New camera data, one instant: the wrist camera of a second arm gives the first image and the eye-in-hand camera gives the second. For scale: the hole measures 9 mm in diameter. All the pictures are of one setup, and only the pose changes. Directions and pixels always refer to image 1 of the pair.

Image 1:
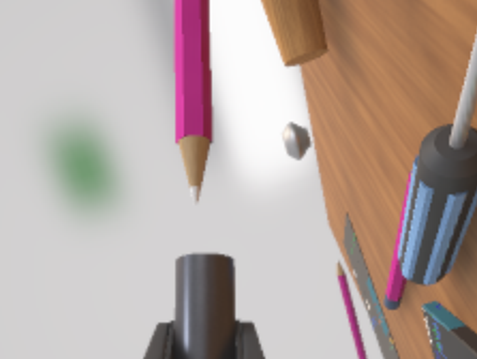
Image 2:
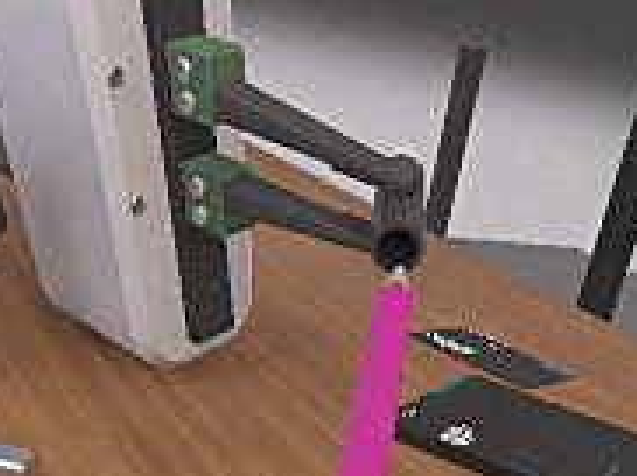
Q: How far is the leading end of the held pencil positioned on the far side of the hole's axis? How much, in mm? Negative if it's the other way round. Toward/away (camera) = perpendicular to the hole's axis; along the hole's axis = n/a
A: +1.0
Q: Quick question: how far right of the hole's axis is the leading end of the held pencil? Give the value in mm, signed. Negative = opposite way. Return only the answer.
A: -1.9
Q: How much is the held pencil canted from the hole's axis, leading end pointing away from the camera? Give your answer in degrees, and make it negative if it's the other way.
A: +3
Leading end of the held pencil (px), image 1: (195, 203)
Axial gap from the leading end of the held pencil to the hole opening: 13.3 mm

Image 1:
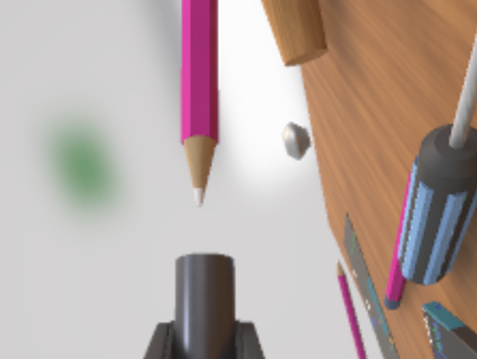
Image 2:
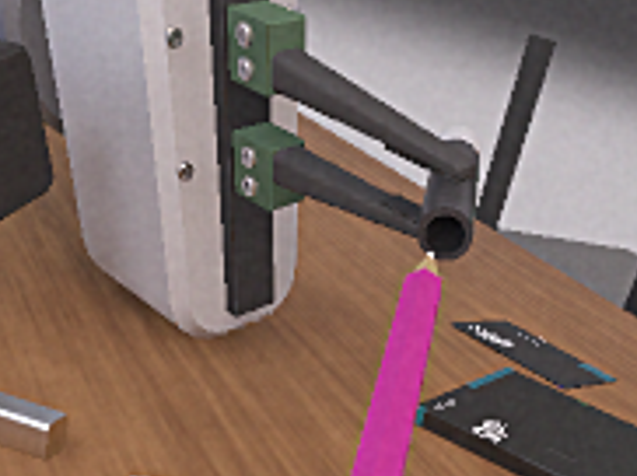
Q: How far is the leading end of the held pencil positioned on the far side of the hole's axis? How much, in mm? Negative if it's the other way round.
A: -2.3
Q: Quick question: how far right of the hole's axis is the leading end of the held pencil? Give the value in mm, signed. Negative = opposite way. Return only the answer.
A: -1.1
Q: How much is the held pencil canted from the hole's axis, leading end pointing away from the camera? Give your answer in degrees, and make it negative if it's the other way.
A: +2
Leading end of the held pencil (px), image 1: (199, 205)
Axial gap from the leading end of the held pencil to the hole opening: 11.5 mm

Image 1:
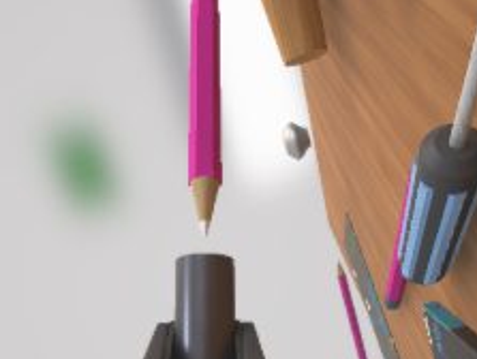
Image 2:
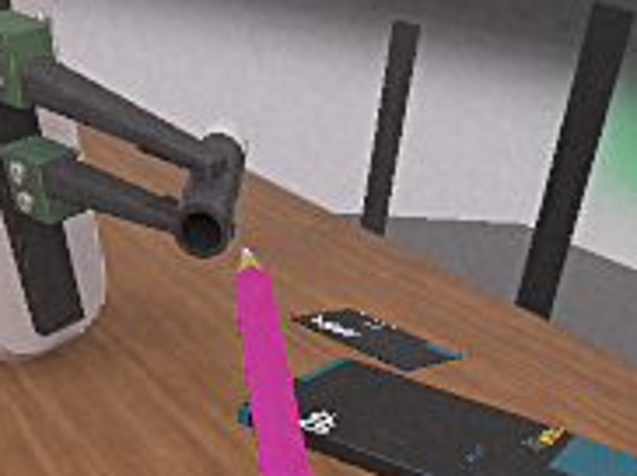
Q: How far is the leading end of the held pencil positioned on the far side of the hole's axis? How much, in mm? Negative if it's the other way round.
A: +10.6
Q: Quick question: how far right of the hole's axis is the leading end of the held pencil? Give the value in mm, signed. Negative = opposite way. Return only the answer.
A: 0.0
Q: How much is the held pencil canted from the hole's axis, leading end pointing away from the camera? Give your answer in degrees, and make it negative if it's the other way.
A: -10
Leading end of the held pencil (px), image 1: (205, 236)
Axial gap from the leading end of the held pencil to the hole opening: 8.9 mm
